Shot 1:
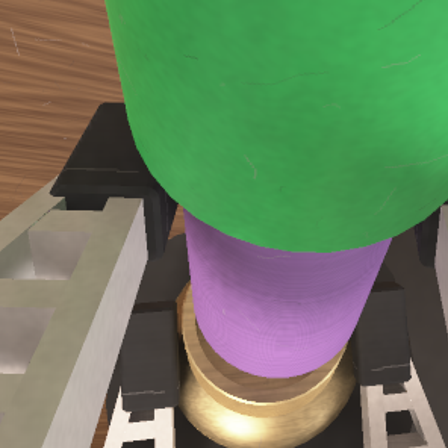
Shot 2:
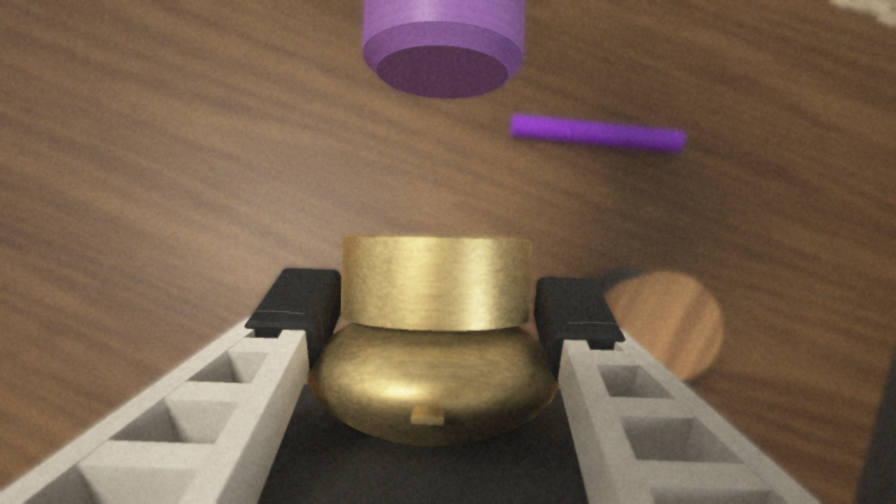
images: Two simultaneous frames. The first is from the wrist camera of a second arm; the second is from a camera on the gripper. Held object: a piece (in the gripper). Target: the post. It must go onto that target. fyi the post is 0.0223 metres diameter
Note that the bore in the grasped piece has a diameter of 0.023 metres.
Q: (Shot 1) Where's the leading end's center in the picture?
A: (267, 313)
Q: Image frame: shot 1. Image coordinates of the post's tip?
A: (277, 295)
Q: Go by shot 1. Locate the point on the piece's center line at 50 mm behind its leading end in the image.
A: (259, 378)
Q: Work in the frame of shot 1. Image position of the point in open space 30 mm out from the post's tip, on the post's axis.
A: (268, 359)
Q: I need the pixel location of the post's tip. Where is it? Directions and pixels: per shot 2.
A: (442, 75)
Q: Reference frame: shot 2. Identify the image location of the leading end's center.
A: (437, 238)
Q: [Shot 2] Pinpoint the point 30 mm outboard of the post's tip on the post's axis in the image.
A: (434, 290)
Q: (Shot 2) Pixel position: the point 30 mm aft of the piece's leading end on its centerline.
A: (432, 442)
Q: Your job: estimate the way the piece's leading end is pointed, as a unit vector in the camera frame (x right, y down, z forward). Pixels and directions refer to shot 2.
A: [0.02, -1.00, 0.00]
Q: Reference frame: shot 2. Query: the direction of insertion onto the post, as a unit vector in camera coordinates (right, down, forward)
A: [0.03, -1.00, 0.06]
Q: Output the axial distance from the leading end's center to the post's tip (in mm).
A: 22.4 mm
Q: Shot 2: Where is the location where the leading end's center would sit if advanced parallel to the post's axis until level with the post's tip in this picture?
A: (442, 89)
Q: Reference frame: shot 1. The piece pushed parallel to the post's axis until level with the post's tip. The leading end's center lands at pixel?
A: (273, 259)
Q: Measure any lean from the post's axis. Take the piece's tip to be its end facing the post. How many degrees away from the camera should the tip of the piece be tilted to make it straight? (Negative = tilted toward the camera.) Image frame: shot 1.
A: 3°
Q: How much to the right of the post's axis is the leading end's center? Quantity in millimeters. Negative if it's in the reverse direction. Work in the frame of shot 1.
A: -1.1
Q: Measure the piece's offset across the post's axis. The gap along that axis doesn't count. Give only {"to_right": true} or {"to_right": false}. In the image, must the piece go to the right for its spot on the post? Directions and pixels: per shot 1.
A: {"to_right": true}
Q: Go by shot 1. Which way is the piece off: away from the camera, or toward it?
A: away
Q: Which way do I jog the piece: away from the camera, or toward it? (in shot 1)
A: toward
